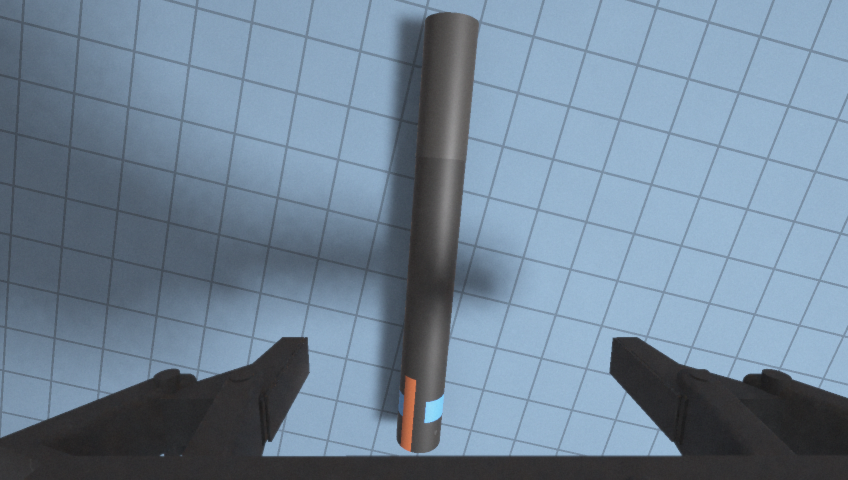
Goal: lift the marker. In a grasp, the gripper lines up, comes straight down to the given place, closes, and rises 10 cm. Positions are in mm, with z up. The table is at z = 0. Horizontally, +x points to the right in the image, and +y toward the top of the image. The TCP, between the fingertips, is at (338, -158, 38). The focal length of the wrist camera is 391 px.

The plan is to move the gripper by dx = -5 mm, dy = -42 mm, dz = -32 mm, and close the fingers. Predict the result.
It's held firmly, and lifts cleanly.

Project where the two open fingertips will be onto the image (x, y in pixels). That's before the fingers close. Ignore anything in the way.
(325, 420) and (545, 420)

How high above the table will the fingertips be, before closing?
6 mm
